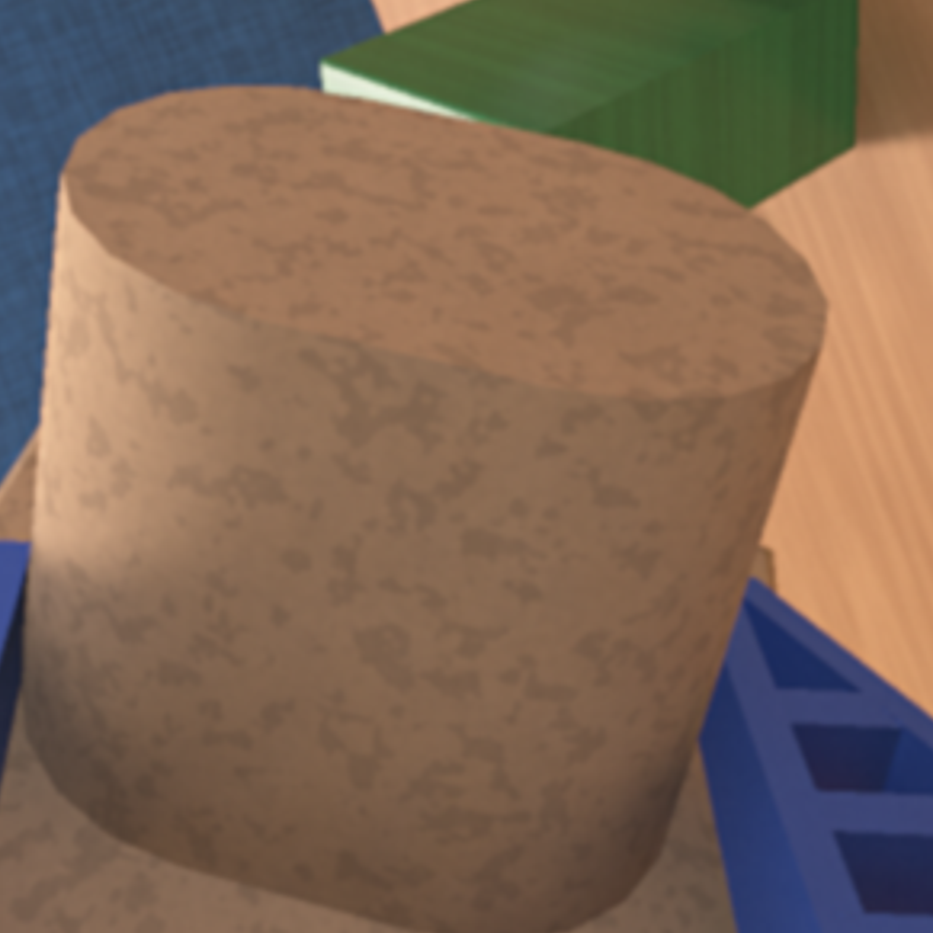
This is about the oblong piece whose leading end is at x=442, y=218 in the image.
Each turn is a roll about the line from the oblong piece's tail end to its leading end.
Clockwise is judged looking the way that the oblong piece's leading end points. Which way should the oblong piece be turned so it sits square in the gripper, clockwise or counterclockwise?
Clockwise
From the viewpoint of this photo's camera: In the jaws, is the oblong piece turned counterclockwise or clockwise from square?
Clockwise
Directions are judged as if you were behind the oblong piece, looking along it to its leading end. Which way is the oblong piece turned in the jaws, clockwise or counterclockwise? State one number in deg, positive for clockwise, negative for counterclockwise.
-11.4
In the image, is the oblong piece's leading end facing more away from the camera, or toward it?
Toward
